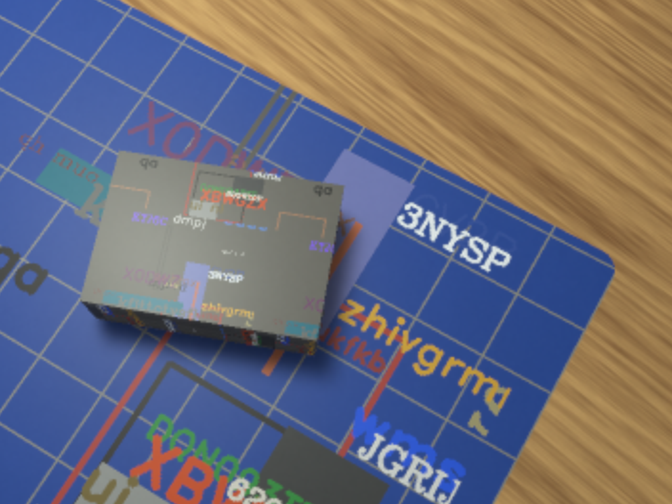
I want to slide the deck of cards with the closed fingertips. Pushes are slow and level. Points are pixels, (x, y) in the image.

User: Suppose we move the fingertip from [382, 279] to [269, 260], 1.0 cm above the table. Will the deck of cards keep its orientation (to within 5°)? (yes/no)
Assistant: yes
